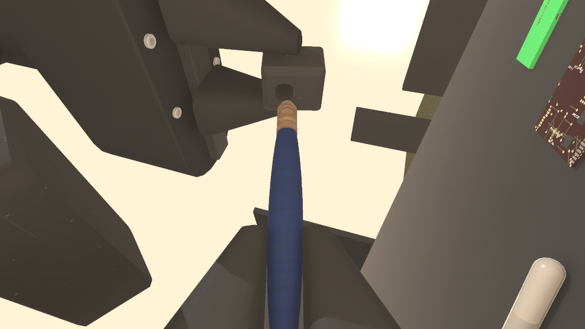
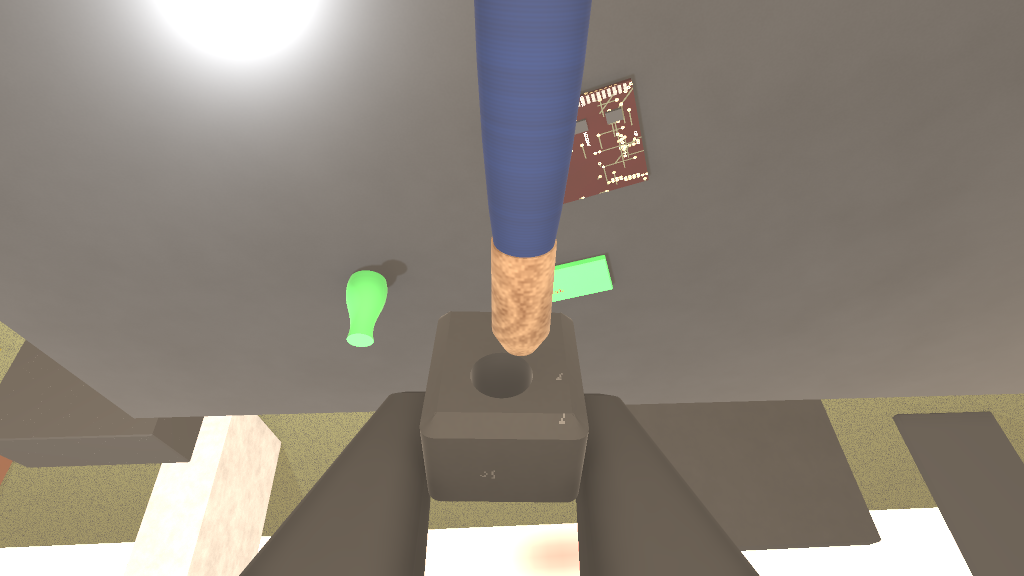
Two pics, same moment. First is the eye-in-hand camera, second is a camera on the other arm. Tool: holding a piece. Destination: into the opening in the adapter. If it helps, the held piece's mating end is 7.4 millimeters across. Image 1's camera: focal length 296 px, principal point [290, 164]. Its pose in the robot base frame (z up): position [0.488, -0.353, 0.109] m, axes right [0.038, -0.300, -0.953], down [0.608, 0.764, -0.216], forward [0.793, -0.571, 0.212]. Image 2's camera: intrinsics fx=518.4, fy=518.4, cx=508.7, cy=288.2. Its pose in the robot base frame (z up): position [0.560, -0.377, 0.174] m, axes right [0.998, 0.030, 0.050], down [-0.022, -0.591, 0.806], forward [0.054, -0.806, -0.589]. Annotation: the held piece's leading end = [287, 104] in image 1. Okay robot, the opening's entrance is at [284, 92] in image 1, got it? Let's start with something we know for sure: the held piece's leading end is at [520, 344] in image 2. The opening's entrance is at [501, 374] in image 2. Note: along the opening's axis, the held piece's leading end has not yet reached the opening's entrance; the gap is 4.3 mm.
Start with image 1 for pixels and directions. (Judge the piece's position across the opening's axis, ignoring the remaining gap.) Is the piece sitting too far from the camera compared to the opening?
Yes
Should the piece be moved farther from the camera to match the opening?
No
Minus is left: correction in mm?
-1.3 mm
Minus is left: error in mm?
1.3 mm
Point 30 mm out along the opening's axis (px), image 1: [282, 151]
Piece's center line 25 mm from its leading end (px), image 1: [286, 154]
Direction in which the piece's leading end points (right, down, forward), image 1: [0.00, -0.79, 0.61]
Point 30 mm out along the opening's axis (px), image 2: [503, 161]
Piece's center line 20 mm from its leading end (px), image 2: [525, 206]
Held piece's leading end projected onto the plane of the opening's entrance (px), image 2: [519, 367]
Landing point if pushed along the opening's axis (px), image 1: [287, 97]
